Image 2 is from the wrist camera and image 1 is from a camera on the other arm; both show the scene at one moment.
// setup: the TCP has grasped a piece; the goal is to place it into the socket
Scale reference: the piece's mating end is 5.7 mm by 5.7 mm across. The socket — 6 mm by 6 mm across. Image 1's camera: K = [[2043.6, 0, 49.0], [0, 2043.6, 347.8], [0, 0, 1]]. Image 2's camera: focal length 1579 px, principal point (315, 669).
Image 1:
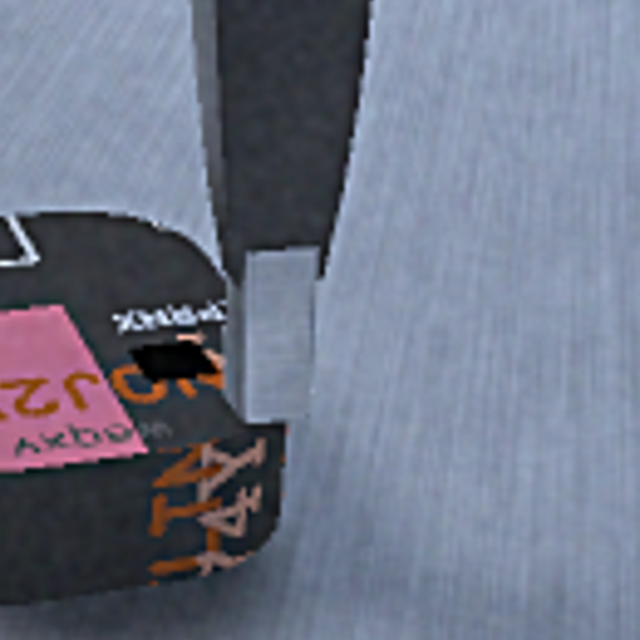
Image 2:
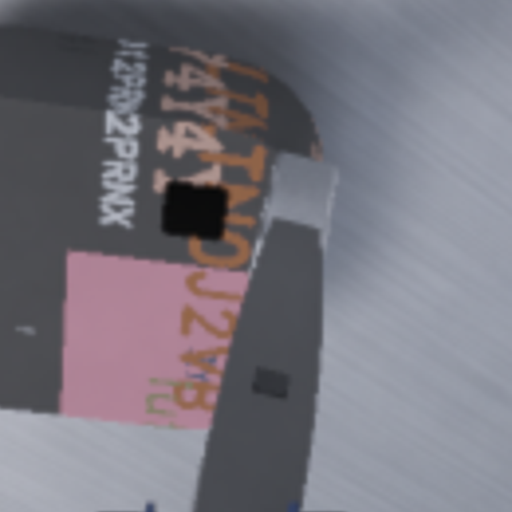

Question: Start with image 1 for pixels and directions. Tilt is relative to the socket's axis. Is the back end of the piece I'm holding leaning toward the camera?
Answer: No.

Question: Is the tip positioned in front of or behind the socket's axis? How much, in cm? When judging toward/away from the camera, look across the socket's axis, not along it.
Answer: in front, 0.7 cm

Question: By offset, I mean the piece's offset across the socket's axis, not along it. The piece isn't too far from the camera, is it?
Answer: No, it isn't.
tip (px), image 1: (267, 406)
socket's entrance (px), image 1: (173, 361)
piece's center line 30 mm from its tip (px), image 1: (279, 22)
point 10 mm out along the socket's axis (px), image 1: (178, 249)
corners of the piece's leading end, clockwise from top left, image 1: (221, 394), (292, 387), (315, 418), (242, 426)
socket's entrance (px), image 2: (195, 211)
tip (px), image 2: (301, 184)
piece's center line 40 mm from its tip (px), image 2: (247, 483)
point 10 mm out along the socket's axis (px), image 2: (190, 277)
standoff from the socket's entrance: 0.0 cm
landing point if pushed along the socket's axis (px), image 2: (301, 181)
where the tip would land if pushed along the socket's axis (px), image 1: (267, 411)

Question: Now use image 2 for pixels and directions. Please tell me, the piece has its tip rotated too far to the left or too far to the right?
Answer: Too far to the right.

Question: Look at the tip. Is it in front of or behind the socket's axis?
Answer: in front

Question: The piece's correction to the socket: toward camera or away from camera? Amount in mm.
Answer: Away from camera, 4 mm.
